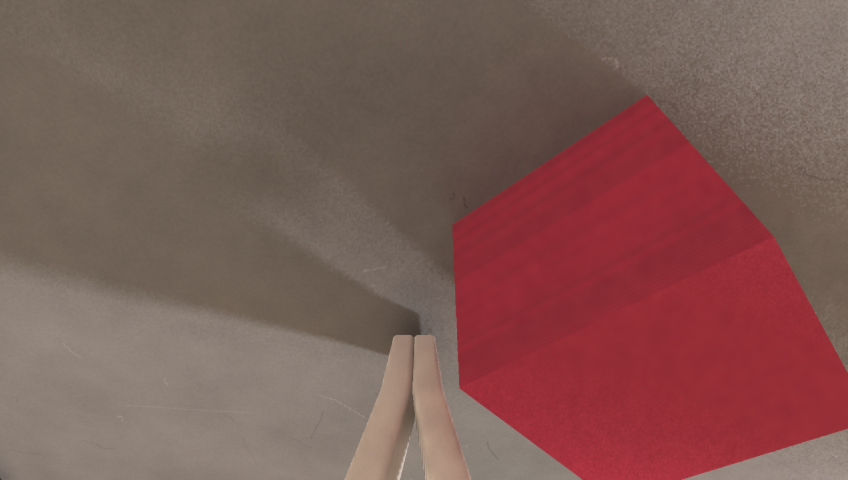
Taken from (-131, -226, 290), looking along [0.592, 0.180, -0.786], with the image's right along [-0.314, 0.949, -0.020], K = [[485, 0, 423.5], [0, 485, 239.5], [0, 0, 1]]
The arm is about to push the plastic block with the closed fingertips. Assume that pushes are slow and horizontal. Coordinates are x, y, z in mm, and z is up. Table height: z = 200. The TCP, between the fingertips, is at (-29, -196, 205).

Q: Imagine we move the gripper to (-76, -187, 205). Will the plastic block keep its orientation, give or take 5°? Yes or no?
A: No
